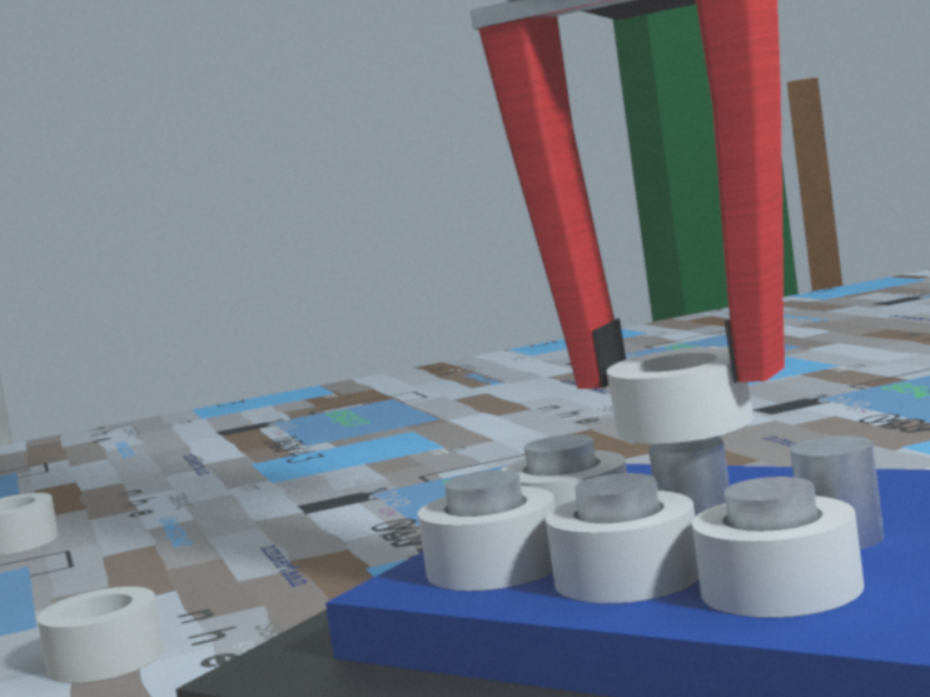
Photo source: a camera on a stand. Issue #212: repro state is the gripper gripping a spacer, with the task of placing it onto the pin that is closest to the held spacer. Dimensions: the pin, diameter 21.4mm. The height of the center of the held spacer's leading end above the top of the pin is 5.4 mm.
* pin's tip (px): (685,444)
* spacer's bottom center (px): (684,425)
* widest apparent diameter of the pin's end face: 75 px
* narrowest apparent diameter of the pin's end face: 17 px
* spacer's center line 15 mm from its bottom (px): (676,375)
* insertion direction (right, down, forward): [0.15, 0.99, 0.09]
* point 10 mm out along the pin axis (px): (681,410)
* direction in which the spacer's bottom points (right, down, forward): [0.17, 0.98, 0.11]
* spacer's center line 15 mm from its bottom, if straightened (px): (677,374)
